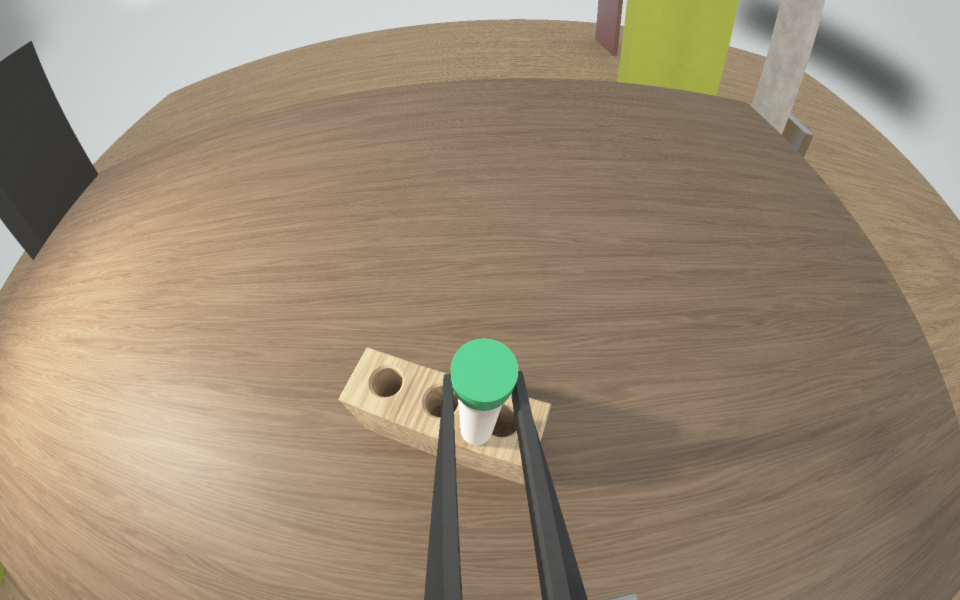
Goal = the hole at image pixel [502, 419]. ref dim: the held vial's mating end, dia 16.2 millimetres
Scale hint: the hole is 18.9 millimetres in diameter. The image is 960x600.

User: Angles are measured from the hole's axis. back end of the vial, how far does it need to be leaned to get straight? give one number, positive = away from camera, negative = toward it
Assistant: +7.2°

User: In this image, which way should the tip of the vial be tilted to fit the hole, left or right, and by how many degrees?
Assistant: Right, 4.1 degrees

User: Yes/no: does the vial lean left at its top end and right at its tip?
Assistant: no

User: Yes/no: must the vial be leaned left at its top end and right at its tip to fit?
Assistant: yes

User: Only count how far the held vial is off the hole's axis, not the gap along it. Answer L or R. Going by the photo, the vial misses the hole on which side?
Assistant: L

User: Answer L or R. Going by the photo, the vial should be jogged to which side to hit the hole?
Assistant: R

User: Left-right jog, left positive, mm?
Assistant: -13.8 mm

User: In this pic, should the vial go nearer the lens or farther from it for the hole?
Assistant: Farther

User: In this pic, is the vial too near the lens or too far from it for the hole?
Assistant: Too near
